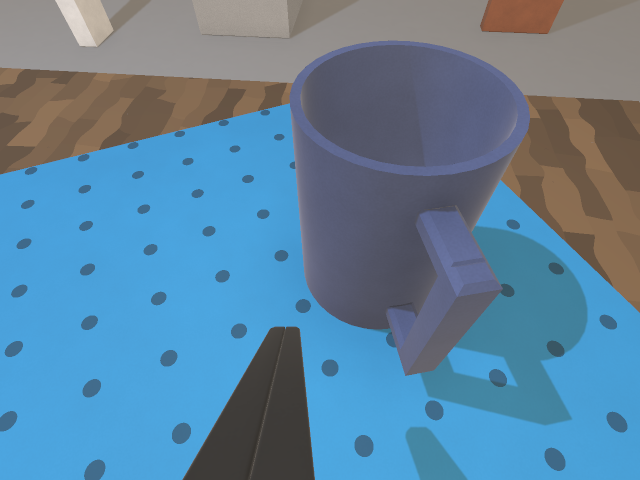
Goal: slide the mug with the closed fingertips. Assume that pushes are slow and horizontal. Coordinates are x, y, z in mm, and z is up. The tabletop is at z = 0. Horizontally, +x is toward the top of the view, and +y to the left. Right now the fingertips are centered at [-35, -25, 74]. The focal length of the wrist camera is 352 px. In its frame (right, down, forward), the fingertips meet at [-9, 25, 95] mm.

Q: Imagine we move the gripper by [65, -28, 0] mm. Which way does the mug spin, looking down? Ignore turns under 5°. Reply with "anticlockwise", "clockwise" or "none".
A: clockwise

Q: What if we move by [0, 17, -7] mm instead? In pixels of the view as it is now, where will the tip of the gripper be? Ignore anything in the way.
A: [228, 343]

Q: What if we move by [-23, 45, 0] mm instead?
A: [87, 431]

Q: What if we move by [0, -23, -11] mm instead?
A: [368, 348]

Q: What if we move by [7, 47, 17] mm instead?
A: [88, 280]

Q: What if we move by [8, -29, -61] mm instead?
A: [368, 370]

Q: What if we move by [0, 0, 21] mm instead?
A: [277, 297]

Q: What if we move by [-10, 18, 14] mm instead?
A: [198, 351]

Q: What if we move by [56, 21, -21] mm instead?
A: [246, 222]
